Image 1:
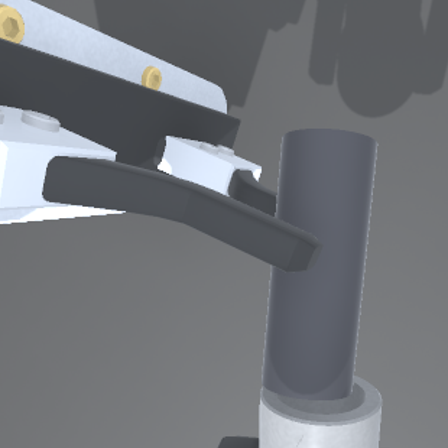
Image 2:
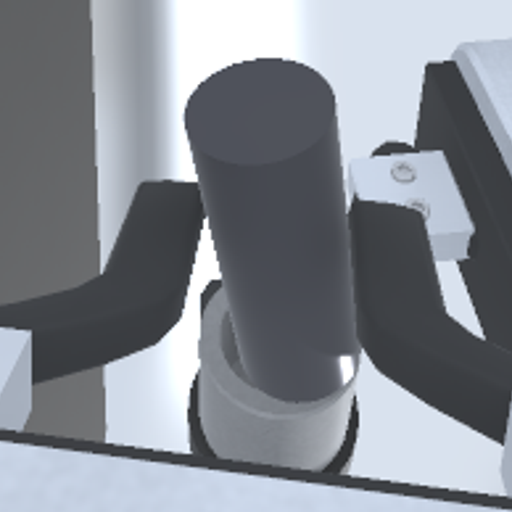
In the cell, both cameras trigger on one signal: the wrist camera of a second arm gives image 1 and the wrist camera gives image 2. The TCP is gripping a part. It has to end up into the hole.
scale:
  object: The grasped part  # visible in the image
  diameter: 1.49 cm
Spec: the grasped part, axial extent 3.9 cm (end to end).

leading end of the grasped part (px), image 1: (306, 385)
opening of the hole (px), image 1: (320, 392)
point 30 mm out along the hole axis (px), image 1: (328, 211)
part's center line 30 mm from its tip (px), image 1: (323, 200)
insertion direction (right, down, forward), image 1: [-0.02, 0.97, 0.24]
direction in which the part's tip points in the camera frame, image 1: [-0.09, 0.99, 0.09]
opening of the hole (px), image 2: (279, 335)
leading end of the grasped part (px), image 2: (299, 342)
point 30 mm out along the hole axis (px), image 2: (295, 173)
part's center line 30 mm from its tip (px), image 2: (269, 171)
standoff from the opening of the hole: 2 mm
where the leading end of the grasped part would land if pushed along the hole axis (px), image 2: (298, 351)
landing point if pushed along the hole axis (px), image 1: (306, 396)
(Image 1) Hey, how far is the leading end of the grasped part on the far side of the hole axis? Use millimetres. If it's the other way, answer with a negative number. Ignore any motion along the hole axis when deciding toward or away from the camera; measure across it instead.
-2
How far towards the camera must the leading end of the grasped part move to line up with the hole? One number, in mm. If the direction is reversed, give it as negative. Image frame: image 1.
-2
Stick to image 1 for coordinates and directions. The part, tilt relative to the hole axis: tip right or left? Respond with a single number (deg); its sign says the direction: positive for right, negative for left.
-3
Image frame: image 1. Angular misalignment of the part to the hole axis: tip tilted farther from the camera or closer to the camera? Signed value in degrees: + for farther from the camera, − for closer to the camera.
-9
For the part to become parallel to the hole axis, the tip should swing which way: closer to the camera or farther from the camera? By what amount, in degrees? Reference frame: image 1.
farther, 9°
